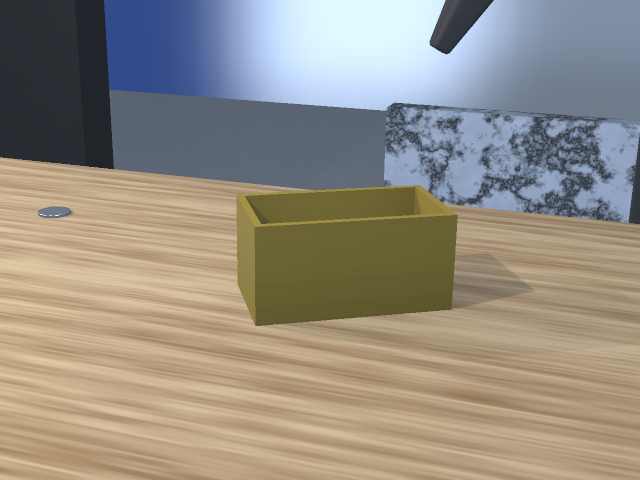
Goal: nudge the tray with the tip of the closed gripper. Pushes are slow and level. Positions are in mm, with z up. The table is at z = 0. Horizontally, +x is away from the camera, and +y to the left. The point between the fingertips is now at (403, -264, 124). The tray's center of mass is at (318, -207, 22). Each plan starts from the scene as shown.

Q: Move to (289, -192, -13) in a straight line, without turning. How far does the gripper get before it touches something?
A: About 97 mm

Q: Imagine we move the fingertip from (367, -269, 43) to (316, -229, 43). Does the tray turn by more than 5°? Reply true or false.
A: true

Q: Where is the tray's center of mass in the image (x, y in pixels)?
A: (342, 259)

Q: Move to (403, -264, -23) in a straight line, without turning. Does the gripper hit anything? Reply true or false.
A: true

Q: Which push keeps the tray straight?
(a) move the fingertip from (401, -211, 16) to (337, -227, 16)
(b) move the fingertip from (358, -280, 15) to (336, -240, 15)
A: (b)

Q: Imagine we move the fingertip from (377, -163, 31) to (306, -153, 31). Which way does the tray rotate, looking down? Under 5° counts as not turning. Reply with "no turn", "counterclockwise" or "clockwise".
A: counterclockwise

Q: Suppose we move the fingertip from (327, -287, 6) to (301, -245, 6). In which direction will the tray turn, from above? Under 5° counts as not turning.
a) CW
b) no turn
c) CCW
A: a

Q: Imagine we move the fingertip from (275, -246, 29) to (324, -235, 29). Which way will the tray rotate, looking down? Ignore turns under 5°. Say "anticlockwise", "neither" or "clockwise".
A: anticlockwise

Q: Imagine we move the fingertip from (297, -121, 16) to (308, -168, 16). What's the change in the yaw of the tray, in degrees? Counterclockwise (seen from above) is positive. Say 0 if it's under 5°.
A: 0

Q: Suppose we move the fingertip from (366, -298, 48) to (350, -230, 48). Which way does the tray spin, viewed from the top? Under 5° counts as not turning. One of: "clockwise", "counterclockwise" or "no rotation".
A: counterclockwise

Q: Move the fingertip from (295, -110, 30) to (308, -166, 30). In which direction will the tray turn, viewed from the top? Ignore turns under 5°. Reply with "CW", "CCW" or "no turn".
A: no turn
